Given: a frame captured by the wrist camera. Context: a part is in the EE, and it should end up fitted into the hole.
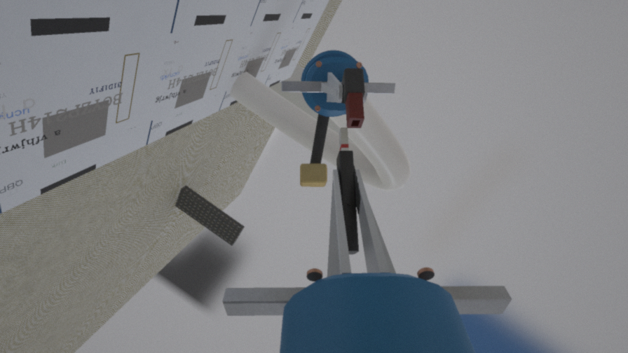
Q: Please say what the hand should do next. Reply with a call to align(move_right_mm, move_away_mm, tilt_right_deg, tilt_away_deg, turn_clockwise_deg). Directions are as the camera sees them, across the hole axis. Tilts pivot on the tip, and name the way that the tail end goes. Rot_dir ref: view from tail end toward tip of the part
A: align(7.3, 1.1, 0, 0, -1)

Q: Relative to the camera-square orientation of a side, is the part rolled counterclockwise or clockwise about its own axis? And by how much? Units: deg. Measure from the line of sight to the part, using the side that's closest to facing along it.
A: Unclear from this view: probably between 32° clockwise and 9° counterclockwise. A closer look or another angle would help.

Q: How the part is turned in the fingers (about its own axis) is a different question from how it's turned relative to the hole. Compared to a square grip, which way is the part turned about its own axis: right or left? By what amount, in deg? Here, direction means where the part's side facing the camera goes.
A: Unclear from this view: somewhere between 20° left and 20° right. I'd look again from closer, or from another side.

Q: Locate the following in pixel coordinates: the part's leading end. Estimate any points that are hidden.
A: [343, 130]

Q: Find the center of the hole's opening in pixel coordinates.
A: [355, 123]

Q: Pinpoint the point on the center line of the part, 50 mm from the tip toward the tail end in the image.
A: [347, 214]

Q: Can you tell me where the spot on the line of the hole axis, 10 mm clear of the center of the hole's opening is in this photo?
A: [356, 138]

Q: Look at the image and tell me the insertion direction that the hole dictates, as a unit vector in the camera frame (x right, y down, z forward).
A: [-0.01, -0.94, 0.34]

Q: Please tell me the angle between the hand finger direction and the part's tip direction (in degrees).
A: 33°

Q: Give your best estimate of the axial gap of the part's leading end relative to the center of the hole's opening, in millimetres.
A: 4.5 mm

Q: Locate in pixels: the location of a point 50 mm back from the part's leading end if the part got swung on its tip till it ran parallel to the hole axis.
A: [347, 214]

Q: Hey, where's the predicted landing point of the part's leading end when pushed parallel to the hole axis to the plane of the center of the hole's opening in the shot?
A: [342, 123]
